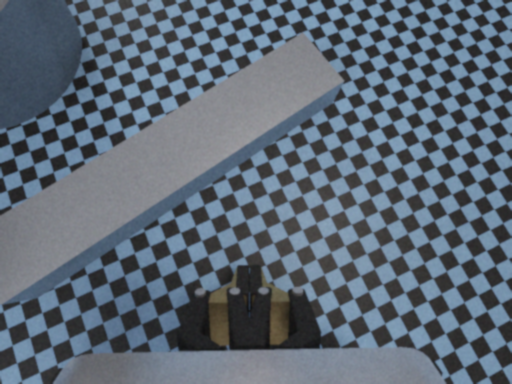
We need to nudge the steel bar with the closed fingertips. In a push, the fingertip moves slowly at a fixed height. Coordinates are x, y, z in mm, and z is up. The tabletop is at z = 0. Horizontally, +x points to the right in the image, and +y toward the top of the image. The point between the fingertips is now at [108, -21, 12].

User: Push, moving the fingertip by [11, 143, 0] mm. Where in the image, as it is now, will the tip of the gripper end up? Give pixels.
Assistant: [267, 50]

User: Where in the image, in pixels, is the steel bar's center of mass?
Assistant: [175, 160]

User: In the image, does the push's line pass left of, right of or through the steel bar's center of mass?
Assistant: Right of it

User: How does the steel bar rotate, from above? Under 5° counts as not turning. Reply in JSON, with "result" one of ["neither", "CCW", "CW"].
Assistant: {"result": "CCW"}

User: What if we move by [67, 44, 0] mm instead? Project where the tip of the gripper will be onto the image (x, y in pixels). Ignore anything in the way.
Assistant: [368, 204]
